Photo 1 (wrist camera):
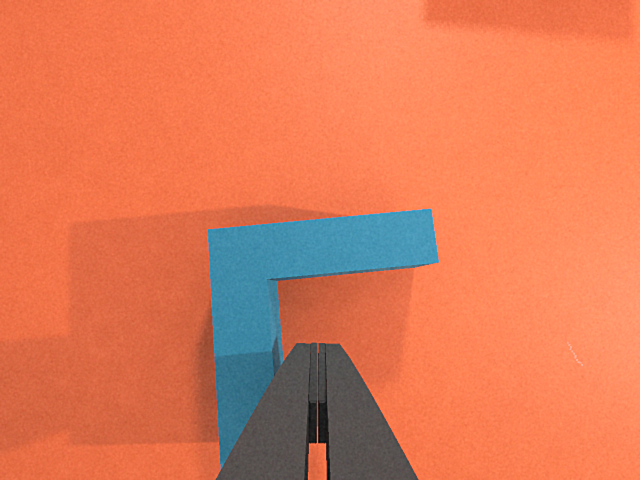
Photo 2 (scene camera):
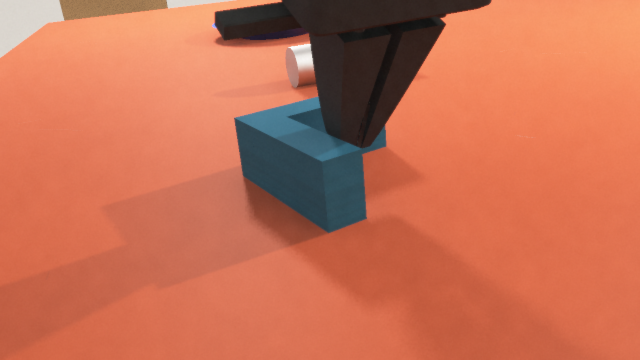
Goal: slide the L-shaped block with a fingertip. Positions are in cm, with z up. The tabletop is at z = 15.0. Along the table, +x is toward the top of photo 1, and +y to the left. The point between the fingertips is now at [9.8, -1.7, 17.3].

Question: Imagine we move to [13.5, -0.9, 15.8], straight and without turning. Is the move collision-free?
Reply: No

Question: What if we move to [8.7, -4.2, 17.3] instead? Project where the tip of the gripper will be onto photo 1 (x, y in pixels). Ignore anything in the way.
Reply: [390, 392]
